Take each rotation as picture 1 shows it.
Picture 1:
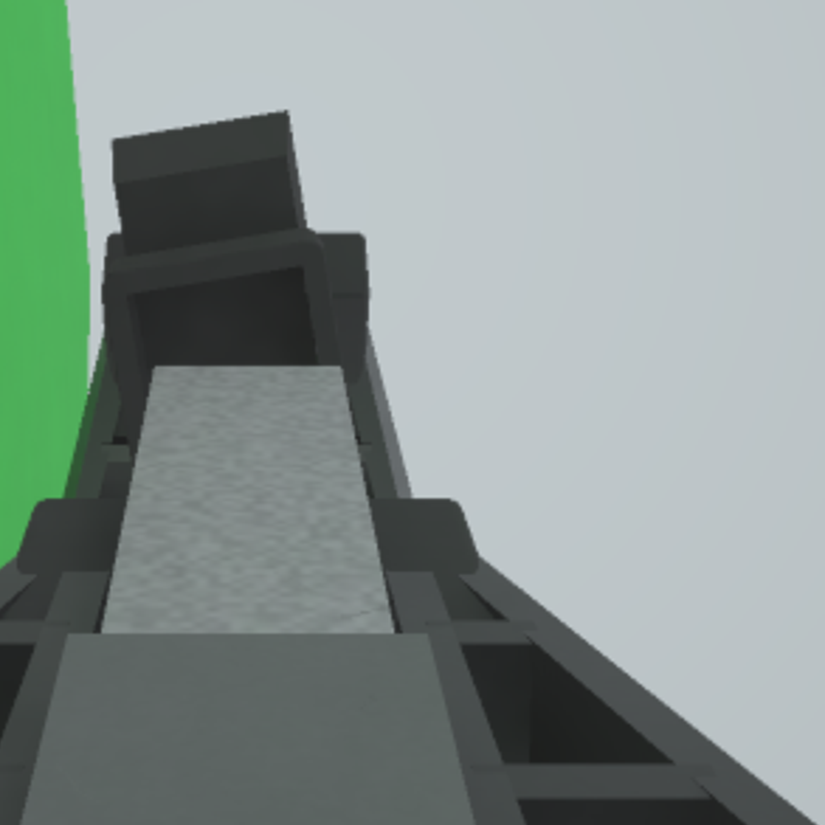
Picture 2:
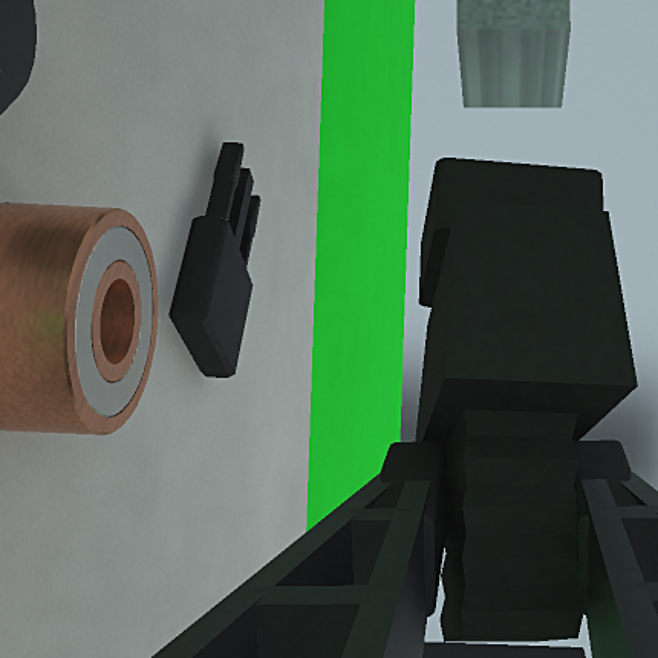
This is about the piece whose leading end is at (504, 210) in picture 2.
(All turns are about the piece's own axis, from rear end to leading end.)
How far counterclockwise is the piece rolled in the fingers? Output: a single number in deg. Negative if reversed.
9
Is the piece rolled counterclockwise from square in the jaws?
Yes
